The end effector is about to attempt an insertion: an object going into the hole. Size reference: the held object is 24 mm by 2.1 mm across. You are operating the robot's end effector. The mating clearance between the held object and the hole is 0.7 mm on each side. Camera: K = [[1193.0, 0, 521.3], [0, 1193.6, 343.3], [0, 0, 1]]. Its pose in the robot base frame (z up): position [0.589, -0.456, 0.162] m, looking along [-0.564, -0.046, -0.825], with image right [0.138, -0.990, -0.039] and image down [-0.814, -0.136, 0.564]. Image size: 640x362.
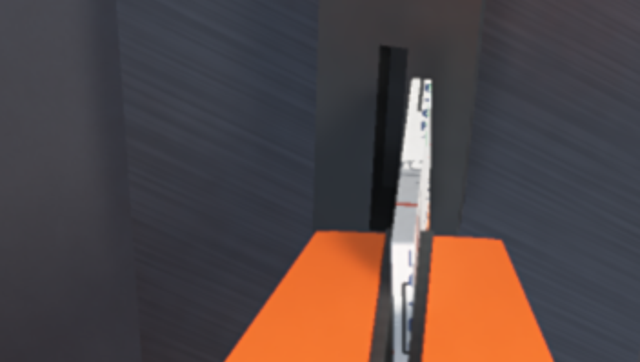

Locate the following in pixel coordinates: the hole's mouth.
x=387, y=143
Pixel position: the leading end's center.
x=420, y=167
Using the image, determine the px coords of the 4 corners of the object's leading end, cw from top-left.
x=412, y=78, x=430, y=79, x=428, y=248, x=411, y=247
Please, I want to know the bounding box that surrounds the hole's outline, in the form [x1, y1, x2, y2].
[368, 44, 408, 233]
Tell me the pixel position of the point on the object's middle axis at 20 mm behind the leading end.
x=410, y=268
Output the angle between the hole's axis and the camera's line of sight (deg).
26.3
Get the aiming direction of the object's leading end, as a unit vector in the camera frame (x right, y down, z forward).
[-0.01, -0.65, 0.76]
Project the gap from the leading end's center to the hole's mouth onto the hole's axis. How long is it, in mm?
5.5 mm
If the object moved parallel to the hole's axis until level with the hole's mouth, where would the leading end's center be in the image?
x=425, y=148
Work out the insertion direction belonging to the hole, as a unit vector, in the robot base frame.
[0.00, 0.00, -1.00]
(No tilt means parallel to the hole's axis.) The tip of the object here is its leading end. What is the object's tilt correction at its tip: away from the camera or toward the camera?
The tip needs 5.5° away from the camera.
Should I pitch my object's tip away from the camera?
Yes.
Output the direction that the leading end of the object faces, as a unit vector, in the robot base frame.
[0.11, 0.06, -0.99]
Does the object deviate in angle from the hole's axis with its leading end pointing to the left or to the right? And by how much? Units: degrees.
4.5 deg left
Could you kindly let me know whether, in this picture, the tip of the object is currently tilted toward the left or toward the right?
The tip is tilted toward the left.
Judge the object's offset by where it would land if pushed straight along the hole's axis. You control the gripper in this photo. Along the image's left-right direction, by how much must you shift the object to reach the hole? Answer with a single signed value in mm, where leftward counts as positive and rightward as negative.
+4.7 mm
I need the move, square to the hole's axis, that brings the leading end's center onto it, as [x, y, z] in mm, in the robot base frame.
[-0.2, 4.8, 0.0]
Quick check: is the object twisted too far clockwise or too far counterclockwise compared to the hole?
counterclockwise
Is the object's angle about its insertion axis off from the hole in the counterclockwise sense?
Yes.
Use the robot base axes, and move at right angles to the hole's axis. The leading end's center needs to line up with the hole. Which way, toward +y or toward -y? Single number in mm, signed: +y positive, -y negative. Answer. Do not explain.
+4.8
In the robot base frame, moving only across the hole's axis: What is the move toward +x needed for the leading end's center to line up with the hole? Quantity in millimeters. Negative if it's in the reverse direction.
-0.2
